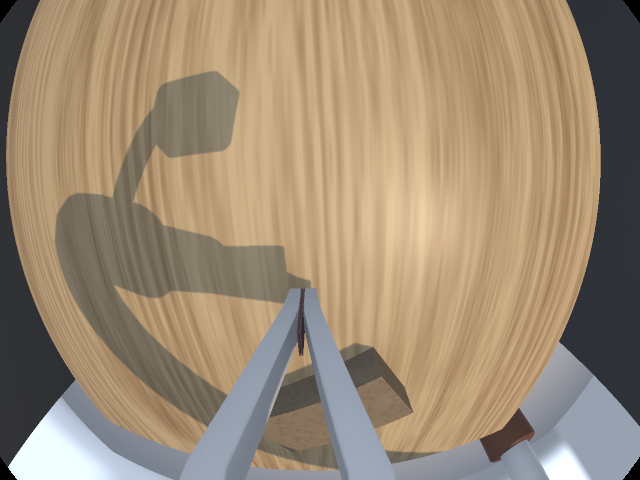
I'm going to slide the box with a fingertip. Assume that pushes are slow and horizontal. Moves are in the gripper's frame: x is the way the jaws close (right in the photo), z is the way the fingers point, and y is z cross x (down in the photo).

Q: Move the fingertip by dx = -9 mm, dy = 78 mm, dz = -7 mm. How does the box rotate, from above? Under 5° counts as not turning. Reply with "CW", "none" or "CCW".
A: CCW

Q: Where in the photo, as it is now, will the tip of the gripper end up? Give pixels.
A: (297, 398)

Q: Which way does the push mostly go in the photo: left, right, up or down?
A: down

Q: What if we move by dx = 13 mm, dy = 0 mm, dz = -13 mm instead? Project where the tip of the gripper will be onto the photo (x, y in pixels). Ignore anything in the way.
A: (331, 317)

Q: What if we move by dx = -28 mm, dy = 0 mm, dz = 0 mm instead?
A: (247, 299)

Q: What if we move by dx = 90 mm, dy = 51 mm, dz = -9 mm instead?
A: (451, 362)

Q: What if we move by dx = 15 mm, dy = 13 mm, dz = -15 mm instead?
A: (337, 341)

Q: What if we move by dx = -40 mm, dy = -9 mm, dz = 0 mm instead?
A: (221, 283)
